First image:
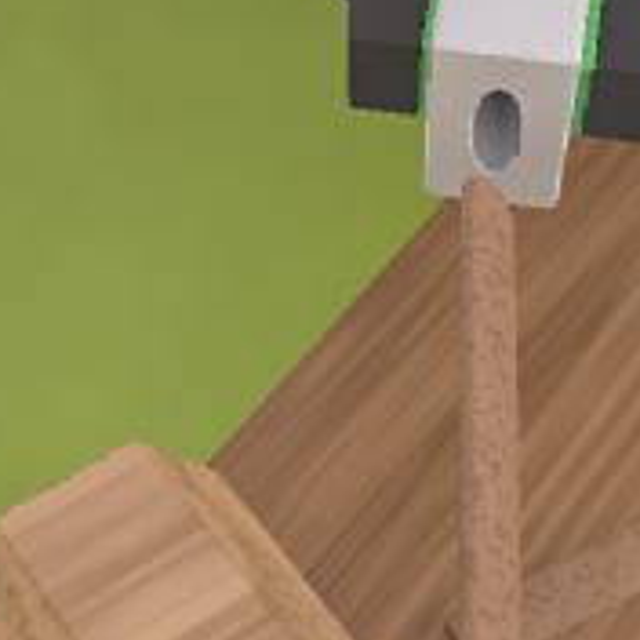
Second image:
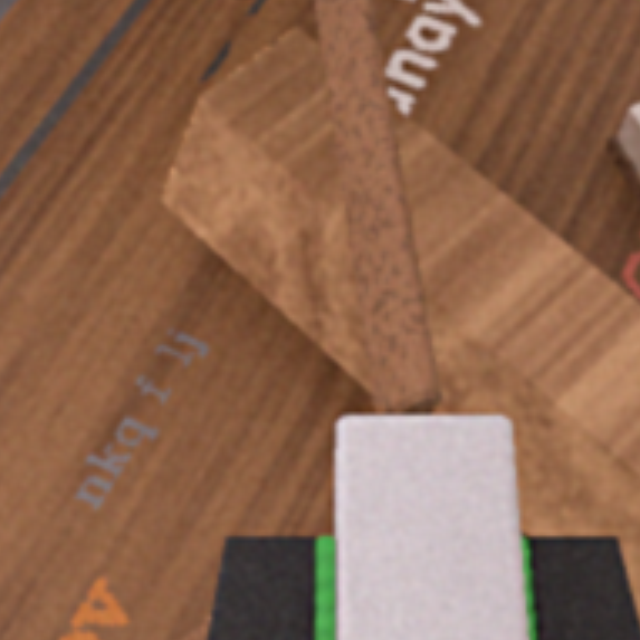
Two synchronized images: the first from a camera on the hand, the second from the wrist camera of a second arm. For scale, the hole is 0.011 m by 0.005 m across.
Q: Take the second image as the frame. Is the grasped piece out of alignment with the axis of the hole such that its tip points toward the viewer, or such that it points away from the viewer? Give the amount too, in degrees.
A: away, 2.4°
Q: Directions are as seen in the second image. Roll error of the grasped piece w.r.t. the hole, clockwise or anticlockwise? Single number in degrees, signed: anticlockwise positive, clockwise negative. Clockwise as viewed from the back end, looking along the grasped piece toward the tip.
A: 21.1
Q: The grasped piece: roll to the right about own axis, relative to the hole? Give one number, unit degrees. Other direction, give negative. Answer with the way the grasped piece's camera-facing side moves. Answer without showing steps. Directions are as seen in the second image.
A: 21.1
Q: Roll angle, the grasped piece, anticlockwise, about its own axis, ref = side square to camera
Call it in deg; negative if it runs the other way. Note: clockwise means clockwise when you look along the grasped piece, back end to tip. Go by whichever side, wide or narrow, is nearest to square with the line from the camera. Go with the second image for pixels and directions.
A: 28.4
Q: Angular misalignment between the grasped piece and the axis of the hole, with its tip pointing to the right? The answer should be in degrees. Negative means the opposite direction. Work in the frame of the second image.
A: 6.6
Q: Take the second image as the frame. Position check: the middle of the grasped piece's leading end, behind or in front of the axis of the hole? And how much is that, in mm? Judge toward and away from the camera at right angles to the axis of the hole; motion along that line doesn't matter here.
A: behind, 3.8 mm
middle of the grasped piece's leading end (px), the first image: (487, 207)
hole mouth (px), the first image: (496, 133)
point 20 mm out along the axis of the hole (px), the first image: (472, 292)
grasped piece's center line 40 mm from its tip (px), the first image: (490, 558)
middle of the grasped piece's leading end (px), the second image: (410, 419)
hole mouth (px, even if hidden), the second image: (416, 464)
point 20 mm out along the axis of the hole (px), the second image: (409, 271)
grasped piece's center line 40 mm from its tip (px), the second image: (355, 81)
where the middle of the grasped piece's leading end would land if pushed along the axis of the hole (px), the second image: (412, 481)
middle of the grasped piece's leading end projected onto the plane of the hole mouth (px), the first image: (494, 161)
